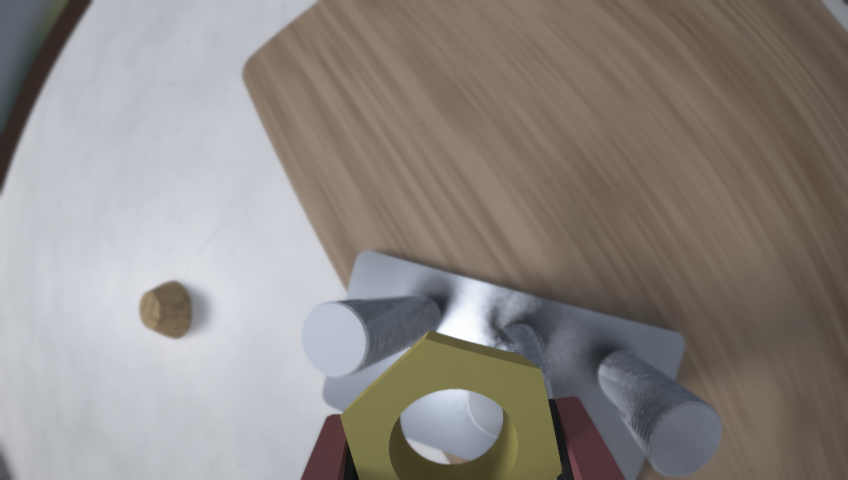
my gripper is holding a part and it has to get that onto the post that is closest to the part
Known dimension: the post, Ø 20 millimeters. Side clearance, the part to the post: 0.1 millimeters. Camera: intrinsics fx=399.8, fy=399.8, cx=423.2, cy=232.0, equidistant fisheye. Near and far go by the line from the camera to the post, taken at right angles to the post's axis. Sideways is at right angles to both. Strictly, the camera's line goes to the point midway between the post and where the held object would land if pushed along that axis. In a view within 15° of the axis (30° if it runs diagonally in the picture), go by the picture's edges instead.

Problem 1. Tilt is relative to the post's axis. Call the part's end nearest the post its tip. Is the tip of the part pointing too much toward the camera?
No

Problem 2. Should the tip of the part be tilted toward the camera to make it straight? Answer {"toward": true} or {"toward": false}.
{"toward": true}

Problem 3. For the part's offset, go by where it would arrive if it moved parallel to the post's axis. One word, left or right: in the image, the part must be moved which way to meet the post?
right

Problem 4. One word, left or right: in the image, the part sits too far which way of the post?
left

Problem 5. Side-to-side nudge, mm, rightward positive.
9.6 mm

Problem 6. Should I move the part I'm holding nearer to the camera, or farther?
I should move it nearer.

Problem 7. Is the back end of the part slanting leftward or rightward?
It slants rightward.

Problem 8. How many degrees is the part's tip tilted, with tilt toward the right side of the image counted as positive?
-11°

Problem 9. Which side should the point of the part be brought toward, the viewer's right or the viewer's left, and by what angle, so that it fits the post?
The viewer's right, 11°
